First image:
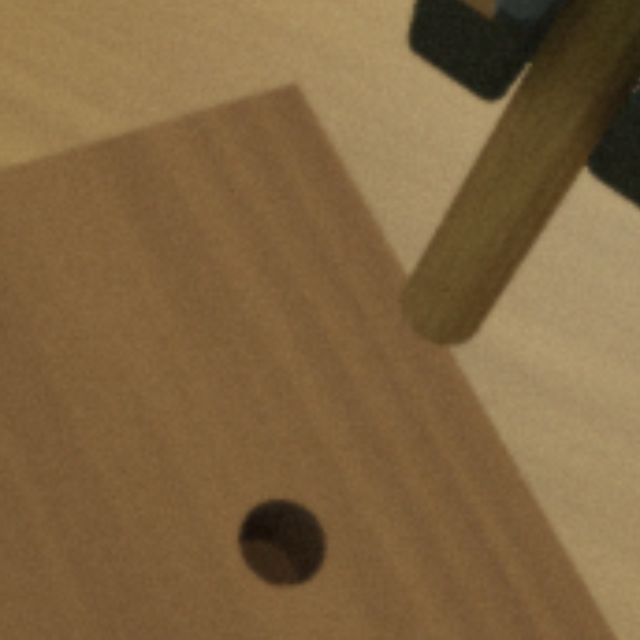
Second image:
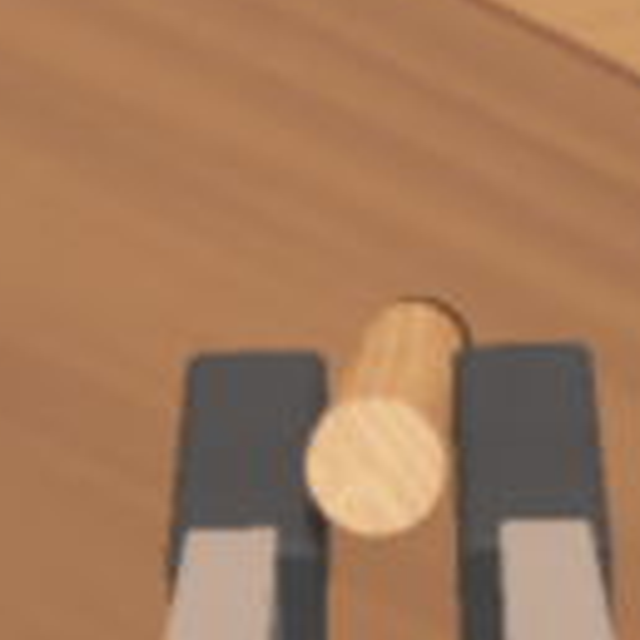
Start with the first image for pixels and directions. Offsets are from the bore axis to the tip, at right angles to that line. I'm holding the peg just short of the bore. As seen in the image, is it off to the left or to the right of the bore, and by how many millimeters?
To the right, 4.3 mm
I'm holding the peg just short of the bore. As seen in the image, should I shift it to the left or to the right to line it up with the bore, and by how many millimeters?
To the left, 4.3 mm
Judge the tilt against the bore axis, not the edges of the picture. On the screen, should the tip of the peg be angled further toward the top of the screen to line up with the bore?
Yes
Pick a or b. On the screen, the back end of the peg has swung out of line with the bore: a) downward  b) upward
b
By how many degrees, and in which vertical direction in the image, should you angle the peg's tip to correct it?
5° up
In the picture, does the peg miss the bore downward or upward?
It misses upward in the picture.
